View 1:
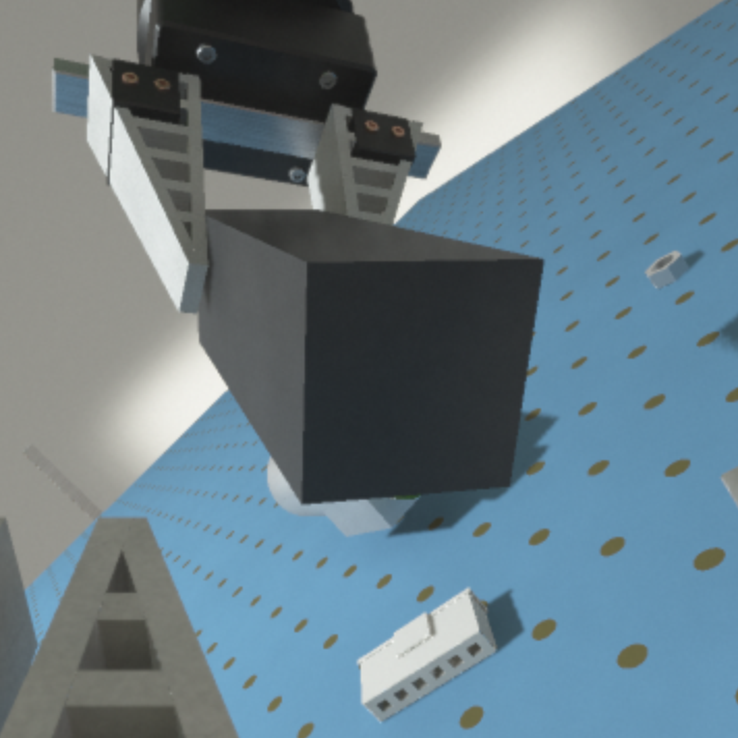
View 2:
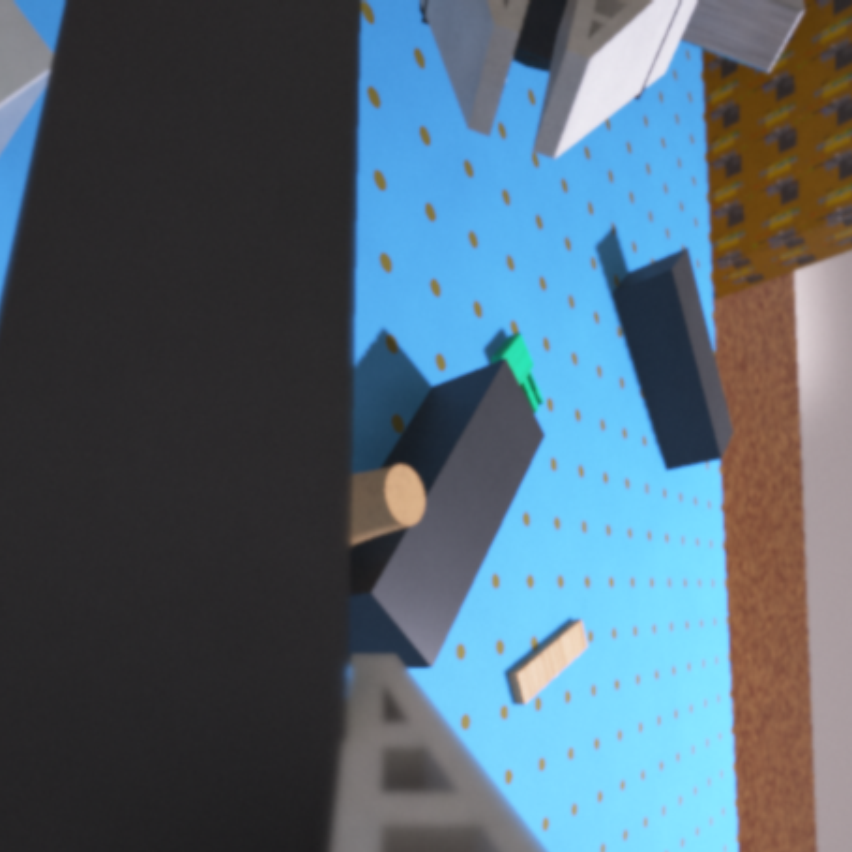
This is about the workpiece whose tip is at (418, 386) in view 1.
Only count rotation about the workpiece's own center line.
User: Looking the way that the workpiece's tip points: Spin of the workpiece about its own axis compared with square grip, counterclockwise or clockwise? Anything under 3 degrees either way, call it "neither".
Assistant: Clockwise
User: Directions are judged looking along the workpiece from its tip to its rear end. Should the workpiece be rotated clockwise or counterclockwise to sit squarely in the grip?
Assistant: Clockwise
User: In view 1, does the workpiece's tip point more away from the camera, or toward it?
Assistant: Toward
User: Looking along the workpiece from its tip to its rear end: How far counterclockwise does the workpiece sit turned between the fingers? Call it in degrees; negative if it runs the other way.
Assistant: 8
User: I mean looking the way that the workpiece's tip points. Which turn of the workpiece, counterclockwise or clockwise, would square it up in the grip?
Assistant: Counterclockwise
